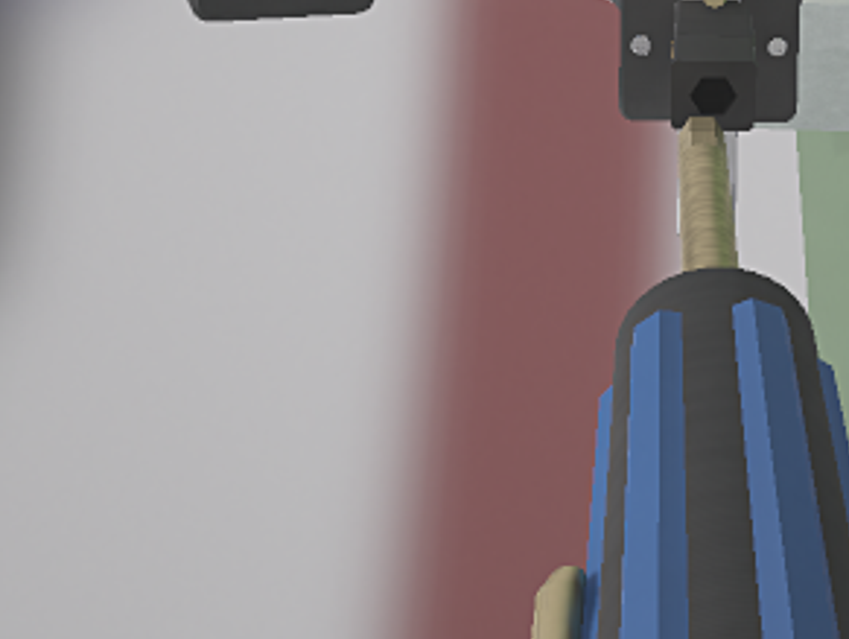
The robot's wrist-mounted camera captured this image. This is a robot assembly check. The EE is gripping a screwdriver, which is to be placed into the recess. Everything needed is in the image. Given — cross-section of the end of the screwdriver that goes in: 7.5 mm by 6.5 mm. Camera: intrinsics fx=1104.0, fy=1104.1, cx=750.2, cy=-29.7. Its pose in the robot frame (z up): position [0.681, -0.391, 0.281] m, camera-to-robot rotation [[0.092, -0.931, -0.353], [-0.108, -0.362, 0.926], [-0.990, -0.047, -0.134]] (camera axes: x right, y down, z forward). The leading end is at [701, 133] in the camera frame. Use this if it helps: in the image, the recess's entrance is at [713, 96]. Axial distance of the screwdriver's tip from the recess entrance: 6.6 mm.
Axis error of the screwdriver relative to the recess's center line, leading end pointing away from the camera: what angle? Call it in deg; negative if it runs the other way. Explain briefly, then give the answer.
Leading end at [701, 133]
50 mm back along its center line: [714, 336]
If it were straight, that would be at [698, 342]
The difference has a component of 6.2 px towards the camera
At about 6.88 px/mm, that's 6.2 / 6.88 = 0.9 mm
Its back end leans asin(0.9 / 50) = 1° that way, so its leading end points away from the camera
Answer: 1

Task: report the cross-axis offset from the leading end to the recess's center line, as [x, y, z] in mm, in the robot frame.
[3.5, -0.1, -1.7]

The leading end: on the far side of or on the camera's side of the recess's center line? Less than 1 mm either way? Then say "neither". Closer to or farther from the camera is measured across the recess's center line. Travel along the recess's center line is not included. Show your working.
Leading end at [701, 133], recess at [713, 96]
Gap along the axis ≈ 6.6 mm
Pushed straight in, it lands at [701, 113]
Its miss has a component of 17.8 px away from the camera
Scale that way ≈ 5.37 px/mm
Offset = 17.8 / 5.37 = 3.3 mm
Answer: far side

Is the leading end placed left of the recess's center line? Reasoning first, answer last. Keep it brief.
Leading end at [701, 133], recess at [713, 96]
Gap along the axis ≈ 6.6 mm
Pushed straight in, it lands at [701, 113]
Its miss has a component of 11.9 px left
Scale that way ≈ 6.03 px/mm
Offset = 11.9 / 6.03 = 2.0 mm
Answer: yes

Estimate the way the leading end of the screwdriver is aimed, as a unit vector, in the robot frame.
[-0.02, 1.00, -0.04]

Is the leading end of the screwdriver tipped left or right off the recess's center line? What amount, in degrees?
2° left

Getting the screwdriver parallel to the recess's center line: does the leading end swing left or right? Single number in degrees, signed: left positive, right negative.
-2

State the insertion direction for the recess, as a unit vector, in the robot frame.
[0.00, 1.00, -0.07]

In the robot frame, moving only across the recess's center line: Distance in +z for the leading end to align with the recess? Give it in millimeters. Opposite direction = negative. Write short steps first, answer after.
Move right ≈ 2.0 mm, along [0.08, -0.07, -0.99]
Move away from the camera ≈ -3.3 mm, along [-1.00, -0.01, -0.08]
z: 2.0 × -0.99 + -3.3 × -0.08 = -1.7 mm
Answer: -1.7

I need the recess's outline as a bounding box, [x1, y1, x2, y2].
[690, 77, 736, 114]

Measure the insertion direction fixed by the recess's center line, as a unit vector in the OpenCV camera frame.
[-0.04, -0.36, 0.93]

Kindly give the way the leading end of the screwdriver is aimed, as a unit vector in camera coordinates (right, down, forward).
[-0.07, -0.34, 0.94]

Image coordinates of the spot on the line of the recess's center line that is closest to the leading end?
[713, 115]
